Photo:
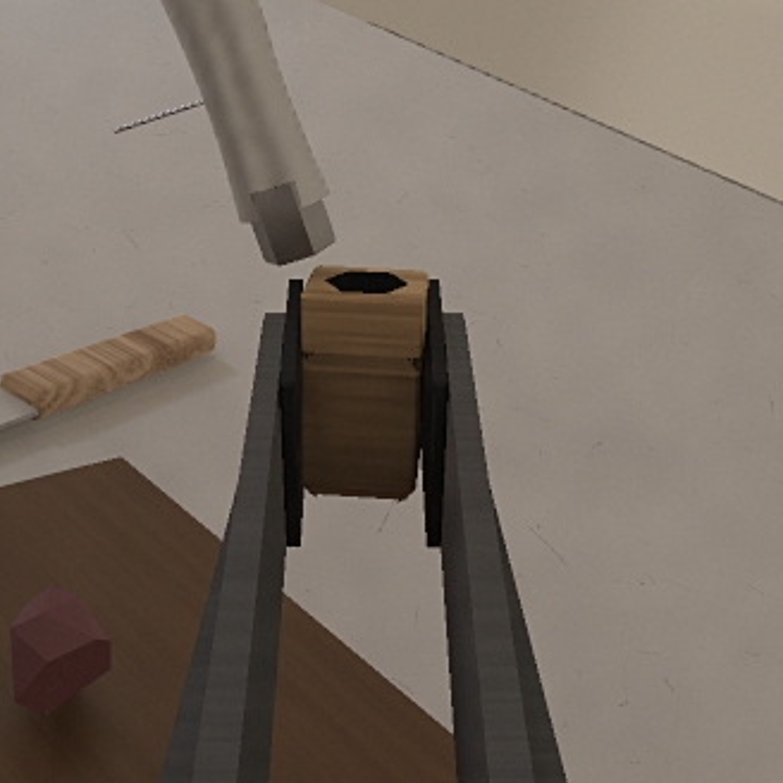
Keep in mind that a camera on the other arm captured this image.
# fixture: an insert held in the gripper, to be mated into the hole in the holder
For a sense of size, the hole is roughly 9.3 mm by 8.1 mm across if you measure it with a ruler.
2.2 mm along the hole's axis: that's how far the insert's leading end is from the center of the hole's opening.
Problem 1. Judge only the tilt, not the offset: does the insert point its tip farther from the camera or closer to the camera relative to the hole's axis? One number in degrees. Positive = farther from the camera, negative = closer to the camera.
-2

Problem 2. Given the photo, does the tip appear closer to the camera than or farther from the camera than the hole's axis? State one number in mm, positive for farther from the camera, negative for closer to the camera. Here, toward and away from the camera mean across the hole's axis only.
3.5

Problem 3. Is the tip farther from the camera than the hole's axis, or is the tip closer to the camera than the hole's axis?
farther

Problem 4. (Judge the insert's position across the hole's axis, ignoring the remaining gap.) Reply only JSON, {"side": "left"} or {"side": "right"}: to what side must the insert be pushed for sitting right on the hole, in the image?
{"side": "right"}

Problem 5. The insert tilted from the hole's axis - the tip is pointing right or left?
right

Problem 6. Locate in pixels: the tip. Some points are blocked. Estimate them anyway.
(301, 252)

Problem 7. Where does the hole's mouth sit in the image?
(366, 282)

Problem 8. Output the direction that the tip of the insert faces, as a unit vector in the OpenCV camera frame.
[0.31, 0.90, 0.31]

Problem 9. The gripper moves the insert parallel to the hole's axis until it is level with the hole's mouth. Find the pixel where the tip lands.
(300, 271)
